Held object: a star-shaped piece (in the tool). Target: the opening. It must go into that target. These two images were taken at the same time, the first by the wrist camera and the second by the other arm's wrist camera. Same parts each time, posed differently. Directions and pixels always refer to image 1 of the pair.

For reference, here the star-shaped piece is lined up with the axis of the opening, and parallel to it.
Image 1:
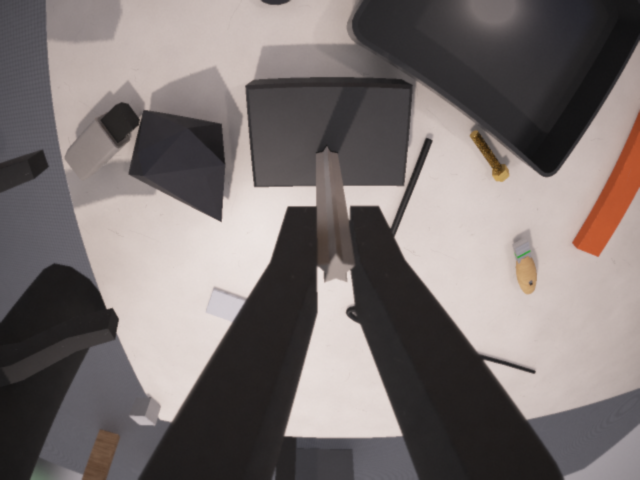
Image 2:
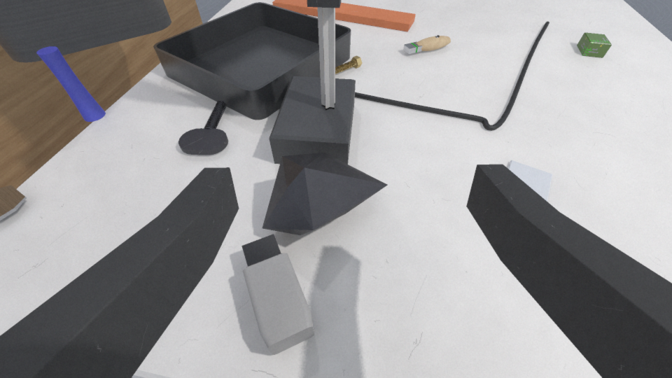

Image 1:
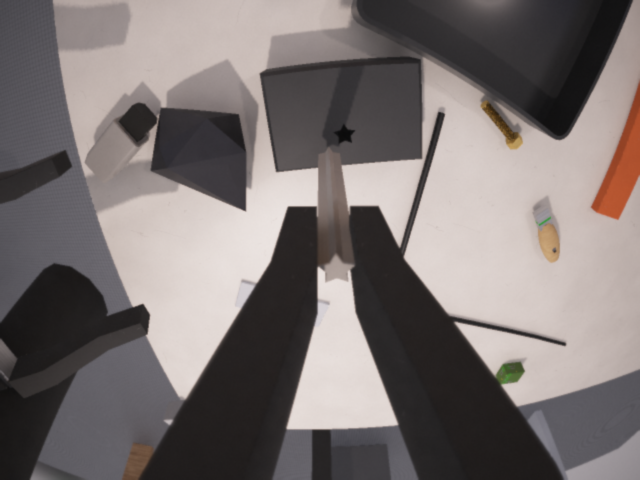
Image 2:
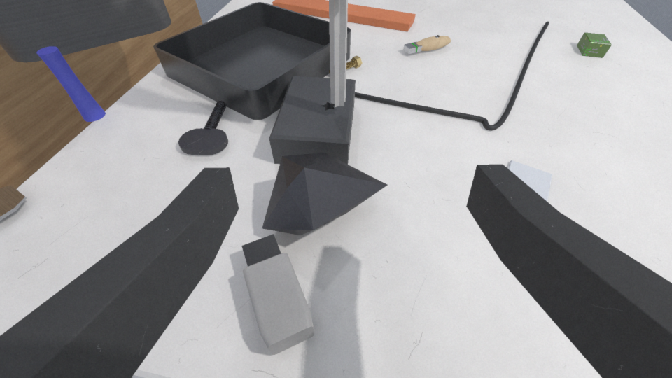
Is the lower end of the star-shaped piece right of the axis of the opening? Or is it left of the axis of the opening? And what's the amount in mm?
9.0 mm left
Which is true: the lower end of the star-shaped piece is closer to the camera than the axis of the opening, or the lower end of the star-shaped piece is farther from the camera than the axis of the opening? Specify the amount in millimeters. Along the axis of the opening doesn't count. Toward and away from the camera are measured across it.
6.9 mm farther
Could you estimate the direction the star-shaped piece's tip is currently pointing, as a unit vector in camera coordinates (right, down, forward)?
[0.02, -0.52, 0.85]

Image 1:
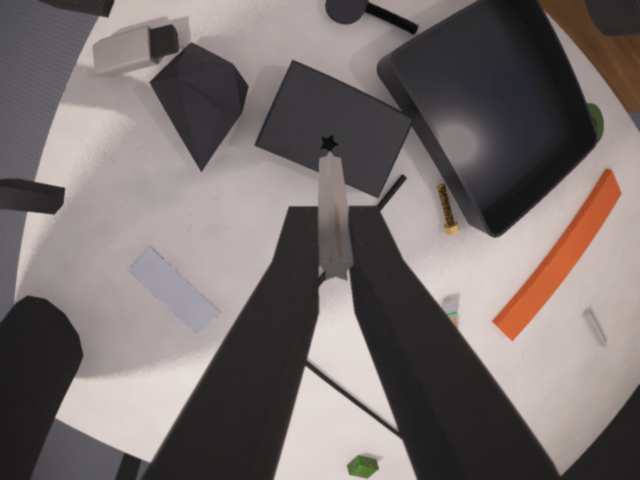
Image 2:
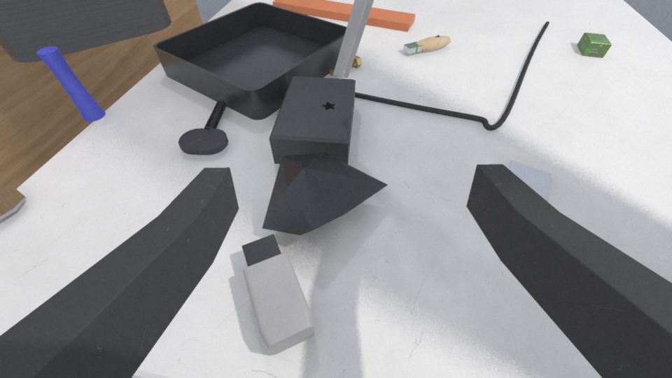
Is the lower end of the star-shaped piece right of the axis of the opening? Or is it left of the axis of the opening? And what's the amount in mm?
3.1 mm left
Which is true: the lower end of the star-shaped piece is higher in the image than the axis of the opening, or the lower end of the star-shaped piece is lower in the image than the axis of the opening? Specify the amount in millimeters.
7.2 mm lower
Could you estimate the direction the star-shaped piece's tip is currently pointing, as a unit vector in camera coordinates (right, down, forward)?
[0.02, -0.50, 0.87]

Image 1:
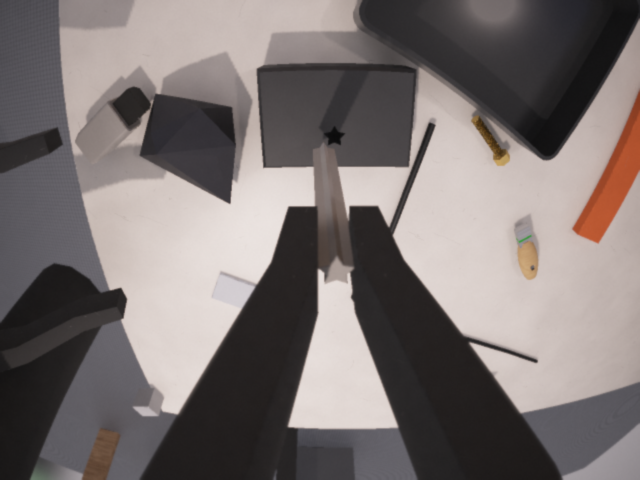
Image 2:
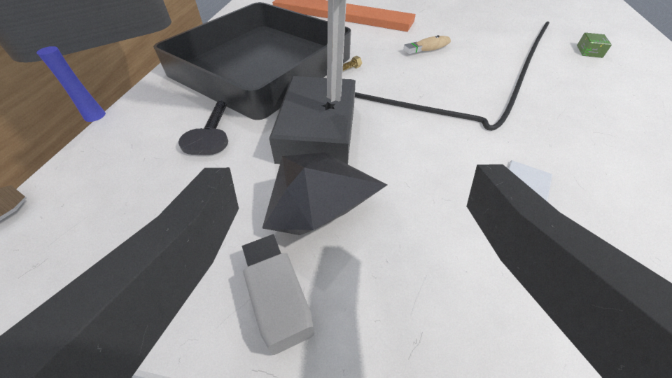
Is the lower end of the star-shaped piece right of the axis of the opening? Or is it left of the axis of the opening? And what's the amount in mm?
6.0 mm left
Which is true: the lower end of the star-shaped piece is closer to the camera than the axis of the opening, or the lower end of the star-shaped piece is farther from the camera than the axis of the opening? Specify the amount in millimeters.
3.9 mm farther
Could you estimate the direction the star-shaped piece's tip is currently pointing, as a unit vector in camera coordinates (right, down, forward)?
[-0.02, -0.55, 0.83]

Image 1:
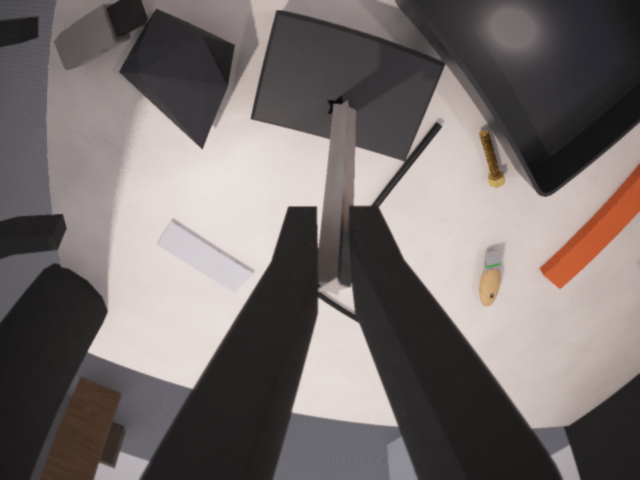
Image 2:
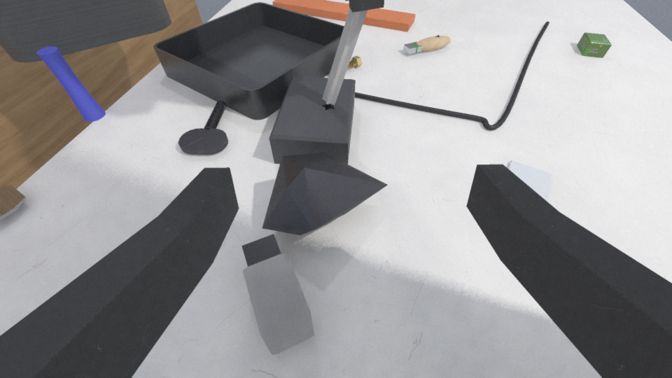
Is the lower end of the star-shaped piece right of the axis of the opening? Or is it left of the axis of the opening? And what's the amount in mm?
2.4 mm right
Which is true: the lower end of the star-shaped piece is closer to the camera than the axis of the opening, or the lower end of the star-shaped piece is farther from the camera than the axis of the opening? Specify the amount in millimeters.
1.0 mm farther
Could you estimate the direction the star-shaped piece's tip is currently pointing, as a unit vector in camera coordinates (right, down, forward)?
[0.10, -0.79, 0.61]
